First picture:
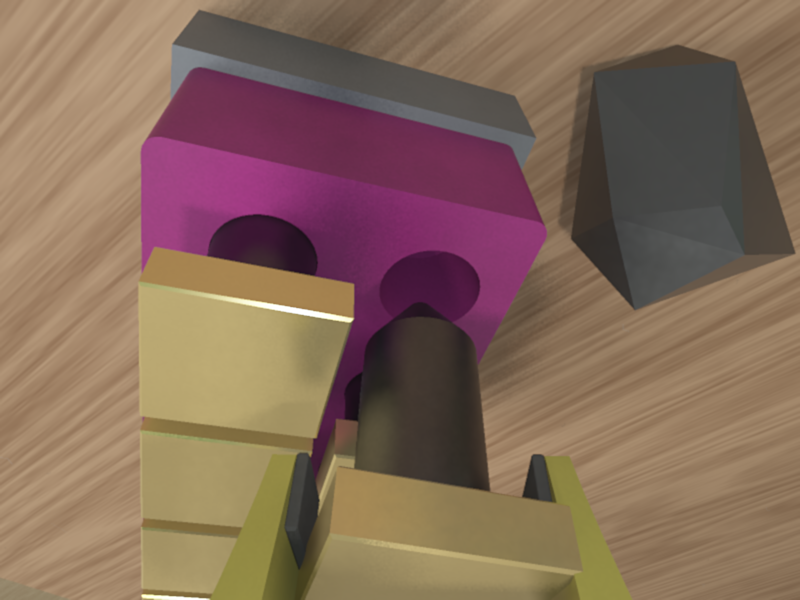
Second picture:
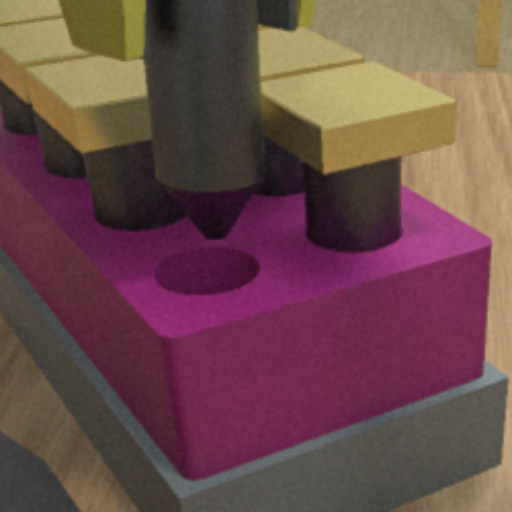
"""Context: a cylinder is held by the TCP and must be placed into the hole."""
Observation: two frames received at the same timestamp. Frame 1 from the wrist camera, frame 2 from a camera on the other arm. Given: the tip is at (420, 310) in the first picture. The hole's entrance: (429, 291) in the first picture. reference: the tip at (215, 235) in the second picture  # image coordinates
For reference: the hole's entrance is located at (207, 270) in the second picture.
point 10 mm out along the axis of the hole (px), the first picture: (433, 318)
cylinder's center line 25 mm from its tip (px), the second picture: (207, 129)
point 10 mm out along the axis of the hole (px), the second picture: (202, 231)
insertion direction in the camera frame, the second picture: [-0.01, 0.79, 0.62]
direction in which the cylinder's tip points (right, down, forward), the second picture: [-0.03, 0.83, 0.56]
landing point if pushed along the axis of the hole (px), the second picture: (219, 267)
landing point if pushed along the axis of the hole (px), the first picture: (417, 288)
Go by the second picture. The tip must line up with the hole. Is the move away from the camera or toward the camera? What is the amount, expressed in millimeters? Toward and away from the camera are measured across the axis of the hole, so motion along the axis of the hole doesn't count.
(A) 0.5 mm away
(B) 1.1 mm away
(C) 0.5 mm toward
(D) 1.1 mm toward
D
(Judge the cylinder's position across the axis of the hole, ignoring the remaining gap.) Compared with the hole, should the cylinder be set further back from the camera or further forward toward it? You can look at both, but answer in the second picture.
Further forward
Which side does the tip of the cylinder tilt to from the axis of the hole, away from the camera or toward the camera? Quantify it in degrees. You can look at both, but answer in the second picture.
3.5 degrees toward
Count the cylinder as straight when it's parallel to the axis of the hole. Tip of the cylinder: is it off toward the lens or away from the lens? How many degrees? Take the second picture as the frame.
Toward the lens, 3.5°
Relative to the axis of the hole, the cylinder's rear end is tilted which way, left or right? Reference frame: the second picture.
right
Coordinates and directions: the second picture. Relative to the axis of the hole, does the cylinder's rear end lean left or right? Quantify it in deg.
2.2 degrees right
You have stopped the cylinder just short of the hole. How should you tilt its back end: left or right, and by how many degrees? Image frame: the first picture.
Right, 4.0°
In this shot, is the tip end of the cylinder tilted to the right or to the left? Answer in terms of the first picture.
It's tilted to the right.
